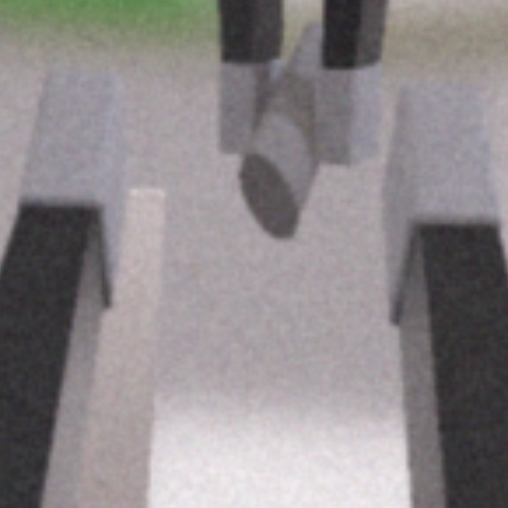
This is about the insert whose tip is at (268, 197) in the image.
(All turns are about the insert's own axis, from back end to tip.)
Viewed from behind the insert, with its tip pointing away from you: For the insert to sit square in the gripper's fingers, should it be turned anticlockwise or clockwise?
Anticlockwise

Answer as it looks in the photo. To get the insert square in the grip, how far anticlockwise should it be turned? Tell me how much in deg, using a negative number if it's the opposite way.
-15
